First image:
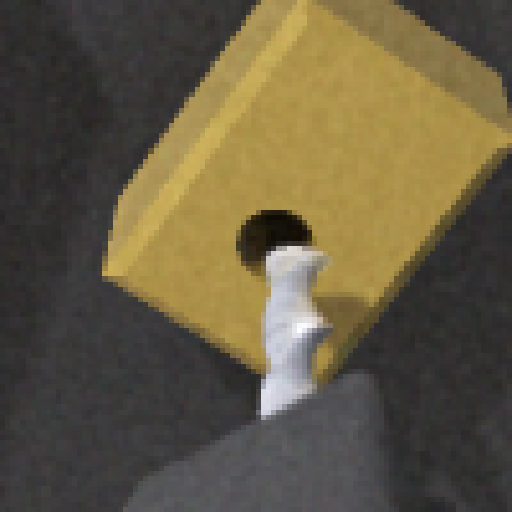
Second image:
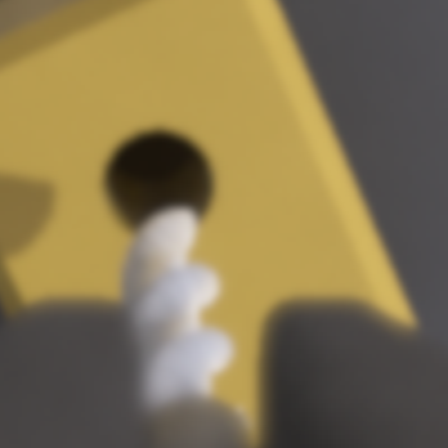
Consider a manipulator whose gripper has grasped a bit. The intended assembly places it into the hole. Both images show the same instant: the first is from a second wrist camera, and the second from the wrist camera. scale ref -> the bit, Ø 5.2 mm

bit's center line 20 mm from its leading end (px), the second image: [176, 342]
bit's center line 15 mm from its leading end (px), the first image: [297, 339]
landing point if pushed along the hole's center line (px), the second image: [159, 225]
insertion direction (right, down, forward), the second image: [-0.03, -0.38, 0.92]
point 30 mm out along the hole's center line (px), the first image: [269, 409]
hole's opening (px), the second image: [158, 185]
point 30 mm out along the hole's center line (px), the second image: [178, 316]
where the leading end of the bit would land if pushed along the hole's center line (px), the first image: [298, 231]
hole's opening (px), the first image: [275, 245]
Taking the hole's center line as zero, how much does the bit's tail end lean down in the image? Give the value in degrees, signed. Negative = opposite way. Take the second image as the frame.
0
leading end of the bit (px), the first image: [298, 260]
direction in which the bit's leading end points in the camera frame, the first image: [0.00, -0.48, 0.88]
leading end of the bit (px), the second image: [163, 249]
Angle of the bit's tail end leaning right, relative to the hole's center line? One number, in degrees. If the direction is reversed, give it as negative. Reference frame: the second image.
0
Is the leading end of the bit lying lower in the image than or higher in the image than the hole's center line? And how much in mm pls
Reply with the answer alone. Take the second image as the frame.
2 mm lower
